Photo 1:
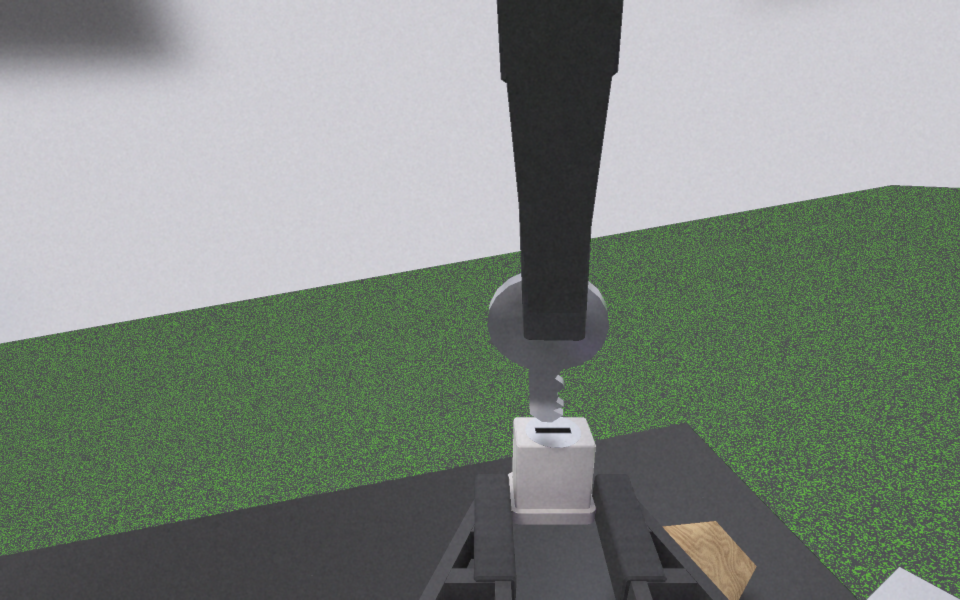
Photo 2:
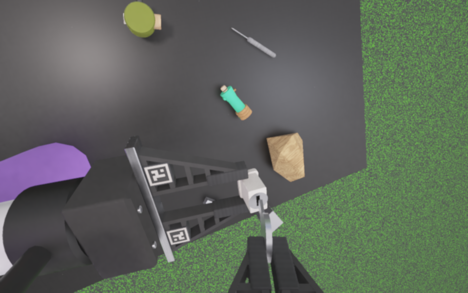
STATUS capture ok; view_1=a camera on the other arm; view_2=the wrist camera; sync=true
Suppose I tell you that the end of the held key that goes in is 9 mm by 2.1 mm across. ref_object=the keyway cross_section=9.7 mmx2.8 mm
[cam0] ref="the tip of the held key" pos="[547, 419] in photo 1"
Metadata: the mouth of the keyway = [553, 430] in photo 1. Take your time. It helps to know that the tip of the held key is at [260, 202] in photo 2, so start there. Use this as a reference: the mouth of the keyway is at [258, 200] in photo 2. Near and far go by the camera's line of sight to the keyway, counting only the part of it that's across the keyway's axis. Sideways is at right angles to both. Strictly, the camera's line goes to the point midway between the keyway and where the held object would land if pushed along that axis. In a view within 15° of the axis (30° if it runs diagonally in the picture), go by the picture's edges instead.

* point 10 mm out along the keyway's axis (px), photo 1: [554, 398]
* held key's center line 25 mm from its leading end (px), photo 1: [547, 348]
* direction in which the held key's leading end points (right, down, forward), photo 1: [0.08, 0.82, 0.57]
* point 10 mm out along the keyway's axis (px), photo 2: [263, 209]
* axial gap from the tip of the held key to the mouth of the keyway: 3.6 mm
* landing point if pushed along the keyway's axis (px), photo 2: [258, 198]
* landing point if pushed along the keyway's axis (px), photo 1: [546, 430]
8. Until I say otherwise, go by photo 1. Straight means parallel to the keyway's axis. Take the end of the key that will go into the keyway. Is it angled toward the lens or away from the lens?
Away from the lens
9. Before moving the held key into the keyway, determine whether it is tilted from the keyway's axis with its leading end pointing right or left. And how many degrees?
right, 1.9°
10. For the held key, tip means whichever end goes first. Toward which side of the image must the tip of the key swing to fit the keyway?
Left
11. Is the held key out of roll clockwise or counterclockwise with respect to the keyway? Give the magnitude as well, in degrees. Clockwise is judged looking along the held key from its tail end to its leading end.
clockwise, 7.7°
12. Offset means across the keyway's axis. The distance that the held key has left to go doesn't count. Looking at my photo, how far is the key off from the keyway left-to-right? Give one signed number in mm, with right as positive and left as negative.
-1.8 mm
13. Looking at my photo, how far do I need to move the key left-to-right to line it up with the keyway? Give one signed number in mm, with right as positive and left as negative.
+1.8 mm
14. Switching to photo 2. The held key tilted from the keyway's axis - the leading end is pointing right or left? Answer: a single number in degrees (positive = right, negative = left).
13.3
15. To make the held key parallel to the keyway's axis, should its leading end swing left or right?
left
